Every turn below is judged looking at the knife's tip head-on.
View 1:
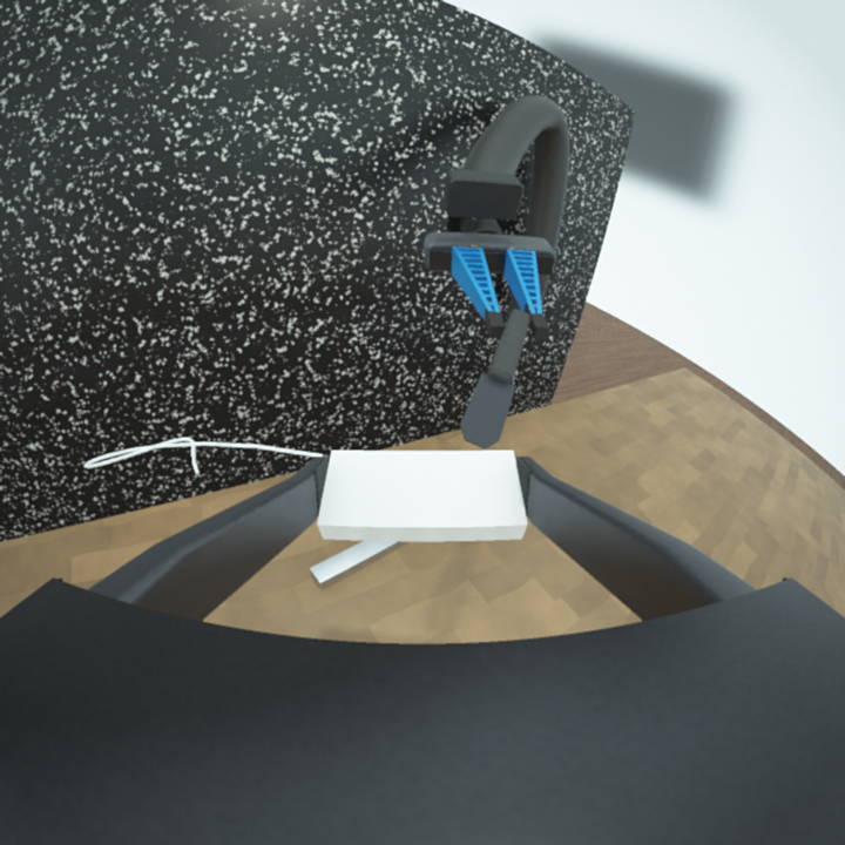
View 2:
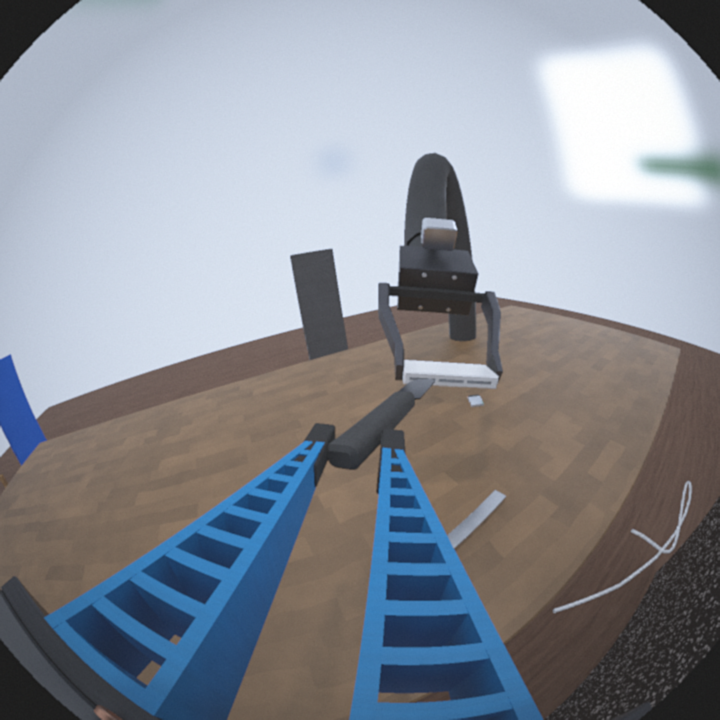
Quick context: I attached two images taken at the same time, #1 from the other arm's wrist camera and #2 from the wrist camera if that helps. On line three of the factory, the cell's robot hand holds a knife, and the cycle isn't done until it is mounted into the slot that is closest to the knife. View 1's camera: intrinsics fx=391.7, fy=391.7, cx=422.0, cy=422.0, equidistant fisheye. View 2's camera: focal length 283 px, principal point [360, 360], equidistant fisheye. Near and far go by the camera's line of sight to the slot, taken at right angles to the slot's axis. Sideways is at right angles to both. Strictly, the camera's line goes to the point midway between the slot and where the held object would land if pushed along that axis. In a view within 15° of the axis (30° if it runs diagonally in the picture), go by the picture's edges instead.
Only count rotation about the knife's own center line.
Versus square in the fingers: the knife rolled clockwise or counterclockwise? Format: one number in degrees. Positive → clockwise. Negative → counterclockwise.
12
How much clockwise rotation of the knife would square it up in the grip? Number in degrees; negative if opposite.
-12
